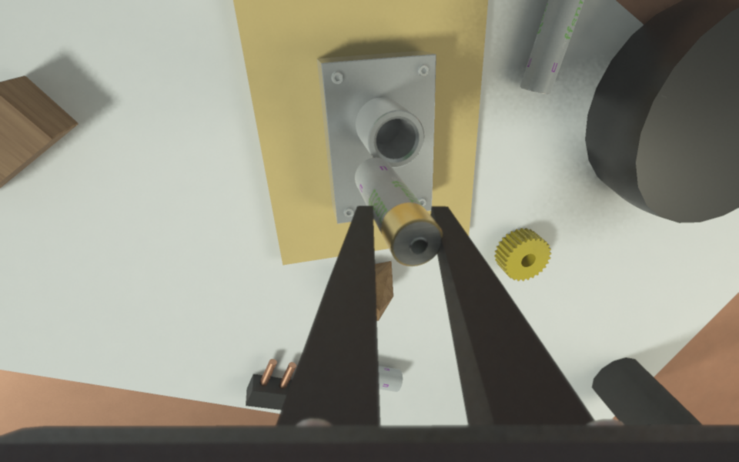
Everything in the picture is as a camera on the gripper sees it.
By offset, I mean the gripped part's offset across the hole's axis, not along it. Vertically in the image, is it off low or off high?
Low
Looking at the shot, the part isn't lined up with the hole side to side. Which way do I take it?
Right
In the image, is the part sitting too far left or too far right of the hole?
Left
